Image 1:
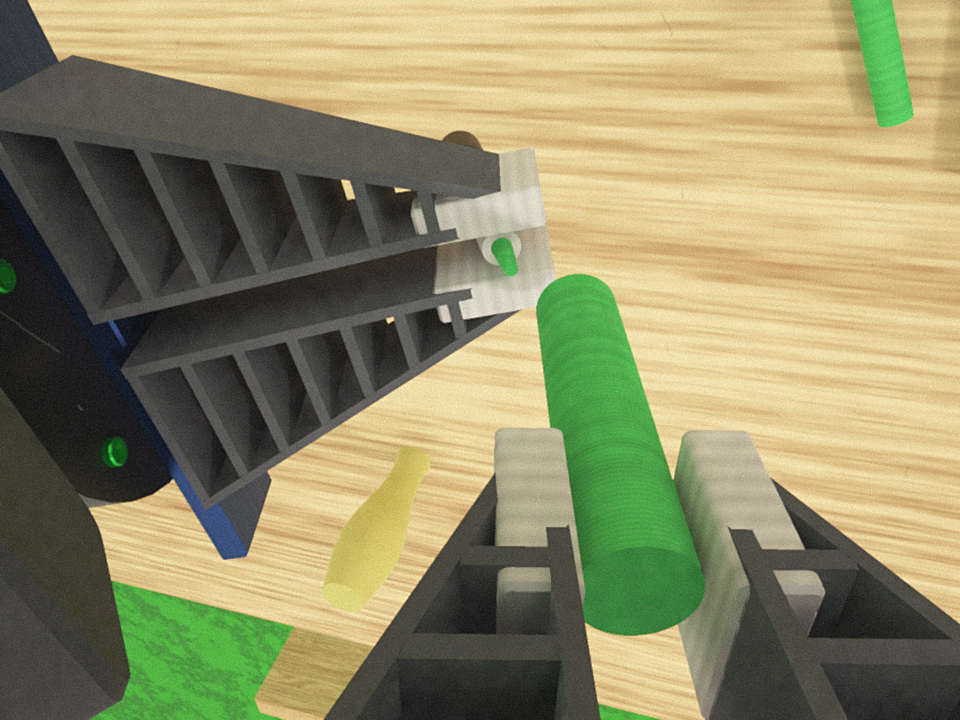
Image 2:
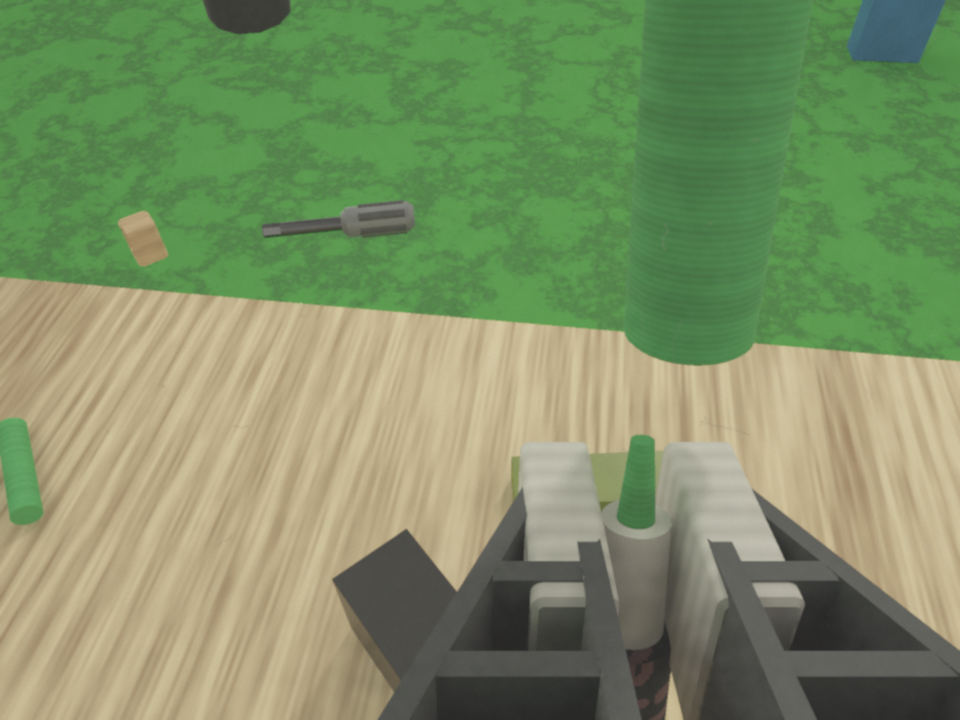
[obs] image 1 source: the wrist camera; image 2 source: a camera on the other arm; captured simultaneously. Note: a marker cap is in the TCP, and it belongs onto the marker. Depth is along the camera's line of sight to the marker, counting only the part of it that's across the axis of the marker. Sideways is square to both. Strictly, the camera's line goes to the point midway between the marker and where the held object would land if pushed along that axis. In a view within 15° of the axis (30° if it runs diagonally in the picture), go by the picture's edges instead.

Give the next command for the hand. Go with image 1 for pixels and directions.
Tilt the marker cap's back end 8° to the right and 4° further from the camera, pivoting on its leading end. Move the marker cap 6 mm to the left and 7 mm nearer to the camera. Then guide it straight on.
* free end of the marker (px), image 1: (511, 270)
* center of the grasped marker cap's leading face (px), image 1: (575, 308)
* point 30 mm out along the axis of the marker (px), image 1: (561, 383)
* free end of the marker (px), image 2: (642, 439)
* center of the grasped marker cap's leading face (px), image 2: (687, 334)
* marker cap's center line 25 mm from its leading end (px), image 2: (721, 42)
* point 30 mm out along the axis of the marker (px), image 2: (675, 68)
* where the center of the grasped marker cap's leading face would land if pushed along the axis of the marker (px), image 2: (680, 403)
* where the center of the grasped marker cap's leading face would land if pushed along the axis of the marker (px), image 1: (563, 286)
